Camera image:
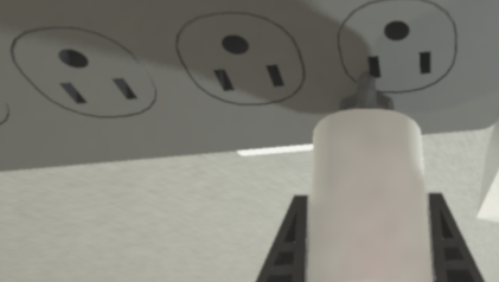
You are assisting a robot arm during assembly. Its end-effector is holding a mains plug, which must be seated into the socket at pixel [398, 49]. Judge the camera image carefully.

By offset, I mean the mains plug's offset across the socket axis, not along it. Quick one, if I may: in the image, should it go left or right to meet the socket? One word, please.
right
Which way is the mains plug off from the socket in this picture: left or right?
left
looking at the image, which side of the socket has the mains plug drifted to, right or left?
left
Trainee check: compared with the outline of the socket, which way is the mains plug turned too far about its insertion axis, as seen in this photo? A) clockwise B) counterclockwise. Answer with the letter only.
A
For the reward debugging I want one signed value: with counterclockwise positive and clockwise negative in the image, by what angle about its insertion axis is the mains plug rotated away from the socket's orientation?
-5.8°
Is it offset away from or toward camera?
Away
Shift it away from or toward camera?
Toward
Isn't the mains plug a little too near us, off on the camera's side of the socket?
No
